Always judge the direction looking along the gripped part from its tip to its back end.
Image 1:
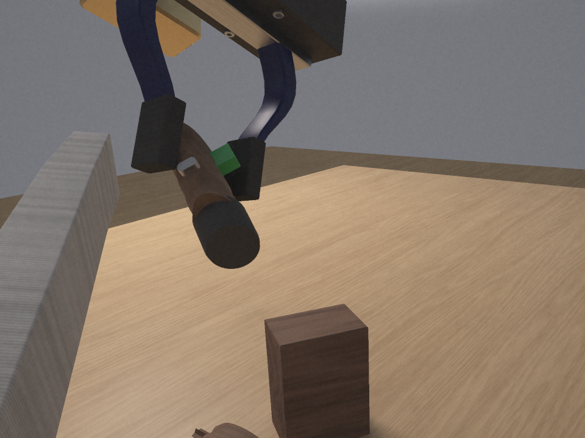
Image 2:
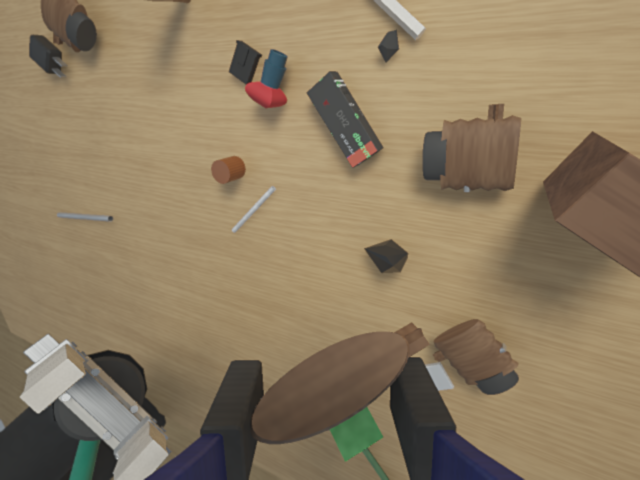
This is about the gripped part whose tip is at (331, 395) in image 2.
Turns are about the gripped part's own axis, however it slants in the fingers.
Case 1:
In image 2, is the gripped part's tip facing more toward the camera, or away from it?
away
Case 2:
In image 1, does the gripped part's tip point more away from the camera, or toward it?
toward
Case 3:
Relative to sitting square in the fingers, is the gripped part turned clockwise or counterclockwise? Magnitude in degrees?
clockwise, 27 degrees
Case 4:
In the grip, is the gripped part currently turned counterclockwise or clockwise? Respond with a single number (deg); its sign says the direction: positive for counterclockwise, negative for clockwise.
-27
